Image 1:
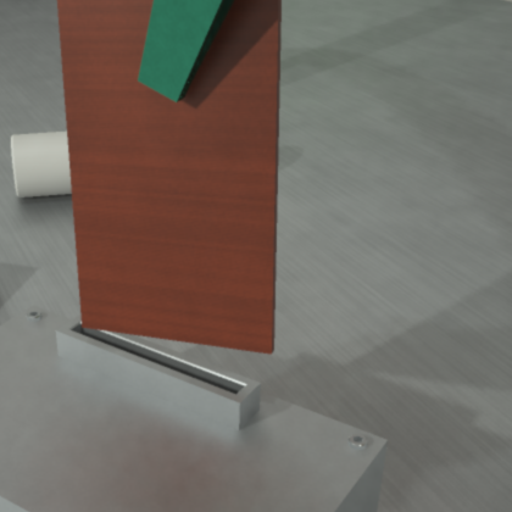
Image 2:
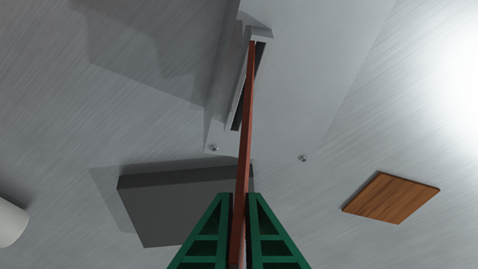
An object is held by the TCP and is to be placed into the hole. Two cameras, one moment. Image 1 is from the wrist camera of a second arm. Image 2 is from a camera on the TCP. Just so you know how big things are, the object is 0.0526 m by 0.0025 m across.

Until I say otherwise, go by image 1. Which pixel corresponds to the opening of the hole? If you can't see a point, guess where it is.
x=152, y=355
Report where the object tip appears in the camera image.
x=174, y=338
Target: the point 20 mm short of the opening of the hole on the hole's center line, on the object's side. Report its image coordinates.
x=150, y=290
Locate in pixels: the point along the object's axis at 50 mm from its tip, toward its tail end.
x=168, y=145
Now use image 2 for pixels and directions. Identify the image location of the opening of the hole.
x=246, y=90
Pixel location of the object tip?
x=250, y=88
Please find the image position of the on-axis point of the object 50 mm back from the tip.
x=244, y=174
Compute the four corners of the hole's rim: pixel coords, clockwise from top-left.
x=256, y=41, x=265, y=43, x=238, y=131, x=230, y=130
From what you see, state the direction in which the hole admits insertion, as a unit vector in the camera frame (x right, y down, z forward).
[-0.06, -0.69, 0.72]
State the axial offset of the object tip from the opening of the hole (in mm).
7.6 mm
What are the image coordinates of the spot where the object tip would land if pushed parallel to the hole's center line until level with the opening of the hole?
x=249, y=79
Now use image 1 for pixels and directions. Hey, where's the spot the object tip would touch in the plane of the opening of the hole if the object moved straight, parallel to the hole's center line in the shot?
x=174, y=363
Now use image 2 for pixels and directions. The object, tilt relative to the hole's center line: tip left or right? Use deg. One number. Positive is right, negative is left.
8
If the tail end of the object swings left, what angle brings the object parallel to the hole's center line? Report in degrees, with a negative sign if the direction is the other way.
-8
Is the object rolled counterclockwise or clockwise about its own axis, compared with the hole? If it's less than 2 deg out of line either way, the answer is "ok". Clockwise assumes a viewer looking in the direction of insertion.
counterclockwise
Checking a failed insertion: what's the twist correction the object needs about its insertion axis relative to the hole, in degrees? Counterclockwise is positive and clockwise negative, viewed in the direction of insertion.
-13°
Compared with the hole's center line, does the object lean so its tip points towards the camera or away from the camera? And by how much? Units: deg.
towards, 3 deg
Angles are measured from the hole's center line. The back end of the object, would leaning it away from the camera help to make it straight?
No
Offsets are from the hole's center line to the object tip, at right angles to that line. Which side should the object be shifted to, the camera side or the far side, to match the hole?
The far side, 6.6 mm.
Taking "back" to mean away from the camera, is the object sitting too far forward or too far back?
too far forward
